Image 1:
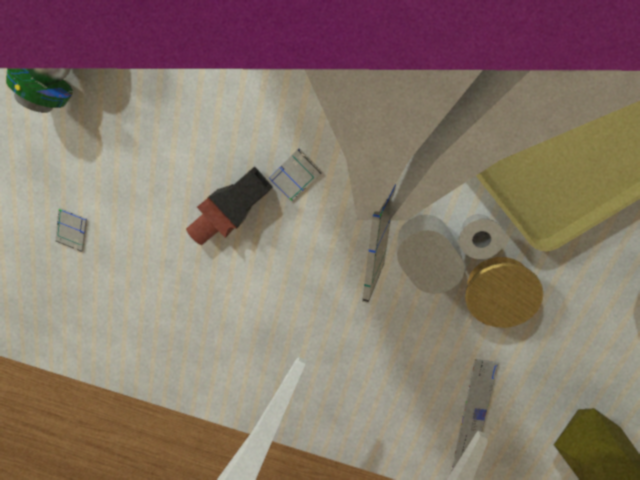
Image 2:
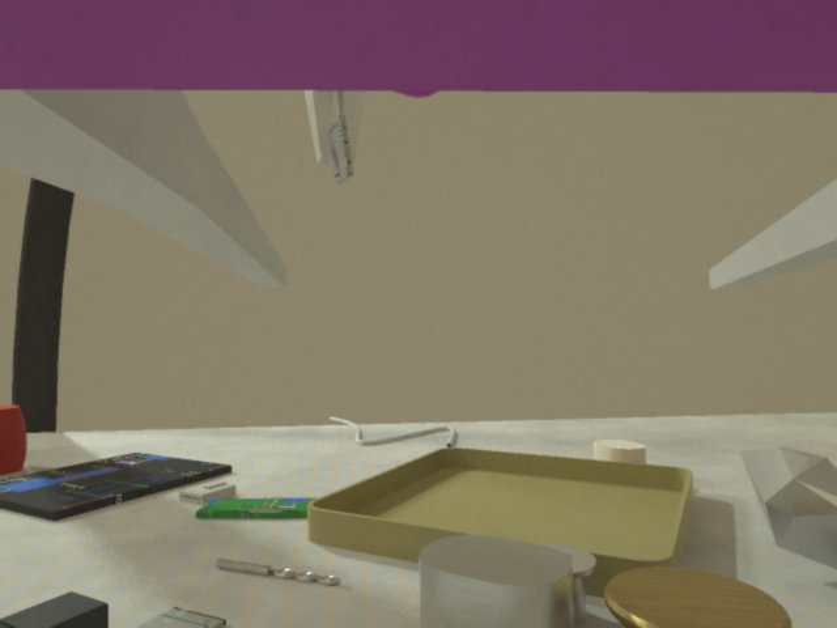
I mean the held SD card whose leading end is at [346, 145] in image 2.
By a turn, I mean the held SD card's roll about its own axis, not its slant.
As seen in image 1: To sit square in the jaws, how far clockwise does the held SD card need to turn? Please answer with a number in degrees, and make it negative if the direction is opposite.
-19.0
